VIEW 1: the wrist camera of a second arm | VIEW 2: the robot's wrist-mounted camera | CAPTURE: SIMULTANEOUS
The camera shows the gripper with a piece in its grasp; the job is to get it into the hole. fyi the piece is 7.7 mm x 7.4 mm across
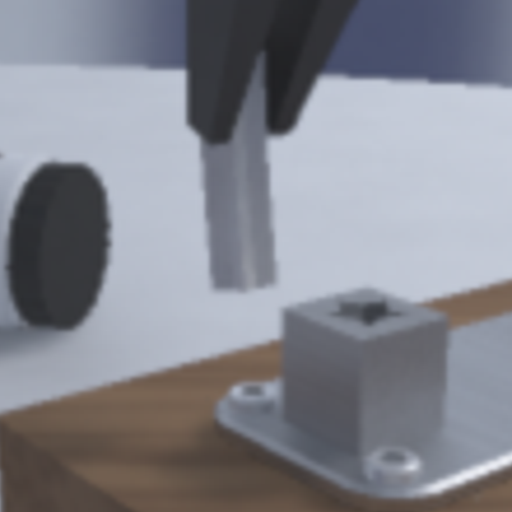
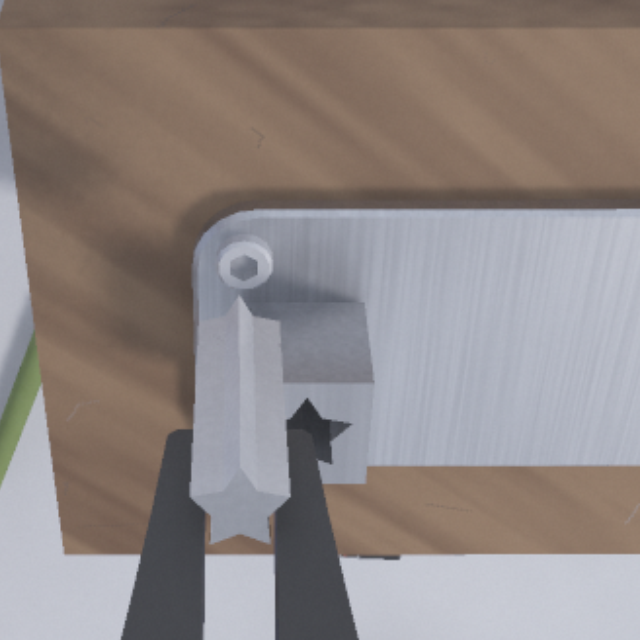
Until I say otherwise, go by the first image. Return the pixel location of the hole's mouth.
(365, 311)

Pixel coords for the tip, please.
(244, 286)

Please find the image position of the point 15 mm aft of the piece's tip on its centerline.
(234, 158)

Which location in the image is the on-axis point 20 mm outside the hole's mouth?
(372, 138)

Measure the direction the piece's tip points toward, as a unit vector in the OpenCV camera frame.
[0.03, 0.97, 0.22]

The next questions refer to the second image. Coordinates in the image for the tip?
(239, 333)

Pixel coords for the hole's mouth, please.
(305, 435)

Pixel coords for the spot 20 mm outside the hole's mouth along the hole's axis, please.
(313, 576)

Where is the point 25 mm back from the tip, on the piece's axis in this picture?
(240, 477)

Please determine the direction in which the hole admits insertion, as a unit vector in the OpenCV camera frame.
[0.00, -0.68, 0.74]

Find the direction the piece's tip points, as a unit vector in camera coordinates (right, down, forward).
[0.00, -0.56, 0.83]

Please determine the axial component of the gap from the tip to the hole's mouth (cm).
0.08 cm

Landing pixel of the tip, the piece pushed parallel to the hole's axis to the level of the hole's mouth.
(239, 328)

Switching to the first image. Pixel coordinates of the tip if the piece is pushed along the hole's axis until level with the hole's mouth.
(244, 293)

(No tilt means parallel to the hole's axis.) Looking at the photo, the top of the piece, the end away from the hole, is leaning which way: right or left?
left

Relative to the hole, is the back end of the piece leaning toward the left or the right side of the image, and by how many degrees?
Toward the left side, 6 degrees

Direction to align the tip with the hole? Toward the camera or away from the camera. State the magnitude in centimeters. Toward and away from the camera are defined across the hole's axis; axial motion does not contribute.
toward, 0.60 cm

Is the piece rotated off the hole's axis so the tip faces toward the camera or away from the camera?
toward

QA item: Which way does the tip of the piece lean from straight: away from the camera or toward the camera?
The tip leans 7° toward the camera.

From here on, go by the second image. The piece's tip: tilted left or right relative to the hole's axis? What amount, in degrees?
0 deg
